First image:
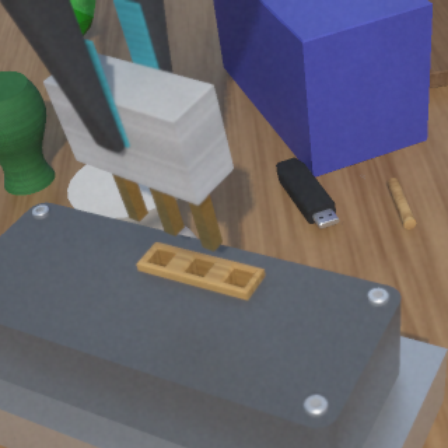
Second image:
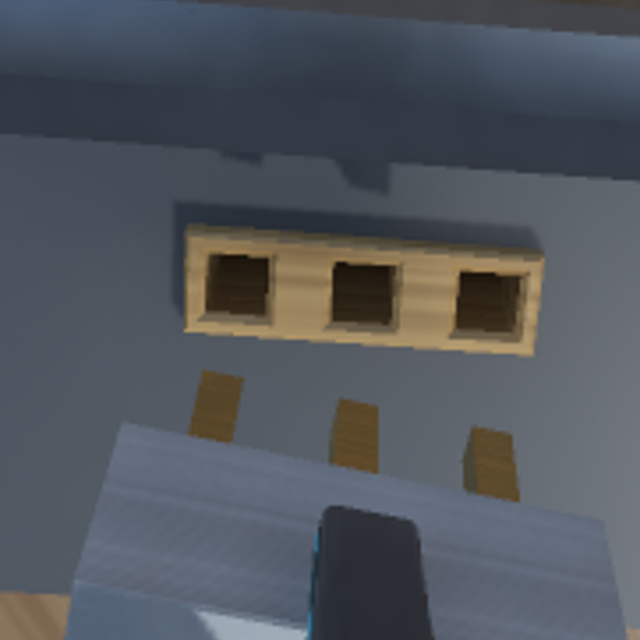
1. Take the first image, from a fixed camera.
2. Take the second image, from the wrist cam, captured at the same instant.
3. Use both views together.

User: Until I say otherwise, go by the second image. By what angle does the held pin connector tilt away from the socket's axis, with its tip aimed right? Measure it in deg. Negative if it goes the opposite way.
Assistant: 1
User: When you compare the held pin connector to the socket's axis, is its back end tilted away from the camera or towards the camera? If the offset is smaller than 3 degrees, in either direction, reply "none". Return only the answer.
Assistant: Away
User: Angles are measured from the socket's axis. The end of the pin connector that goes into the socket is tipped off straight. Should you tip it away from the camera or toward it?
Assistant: away
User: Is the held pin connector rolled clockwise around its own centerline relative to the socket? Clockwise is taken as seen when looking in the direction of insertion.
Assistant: Yes
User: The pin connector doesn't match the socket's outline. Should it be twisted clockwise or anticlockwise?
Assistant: anticlockwise
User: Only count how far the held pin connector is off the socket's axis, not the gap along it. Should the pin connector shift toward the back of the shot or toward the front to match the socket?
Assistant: Toward the front
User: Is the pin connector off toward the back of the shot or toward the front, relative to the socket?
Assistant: Toward the back
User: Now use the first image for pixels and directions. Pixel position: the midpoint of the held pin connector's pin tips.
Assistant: (174, 229)
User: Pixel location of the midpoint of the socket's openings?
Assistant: (198, 265)
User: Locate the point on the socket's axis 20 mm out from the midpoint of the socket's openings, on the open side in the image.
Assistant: (185, 204)
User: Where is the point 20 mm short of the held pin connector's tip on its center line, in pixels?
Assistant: (153, 165)
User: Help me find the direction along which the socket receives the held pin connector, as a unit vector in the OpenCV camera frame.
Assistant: [0.12, 0.69, 0.71]
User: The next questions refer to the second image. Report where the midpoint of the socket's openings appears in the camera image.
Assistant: (362, 295)
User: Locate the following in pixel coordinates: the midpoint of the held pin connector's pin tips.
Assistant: (354, 419)
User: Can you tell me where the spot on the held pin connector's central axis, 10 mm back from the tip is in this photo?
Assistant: (351, 476)
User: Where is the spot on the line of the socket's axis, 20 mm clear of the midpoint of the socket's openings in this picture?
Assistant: (362, 369)
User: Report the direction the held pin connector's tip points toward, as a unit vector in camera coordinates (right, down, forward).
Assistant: [-0.01, -0.51, 0.86]
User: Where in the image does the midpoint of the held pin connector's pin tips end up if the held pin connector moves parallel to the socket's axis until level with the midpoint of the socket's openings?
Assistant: (355, 354)
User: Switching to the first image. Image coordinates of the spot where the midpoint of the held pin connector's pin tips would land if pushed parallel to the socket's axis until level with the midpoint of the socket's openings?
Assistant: (186, 279)
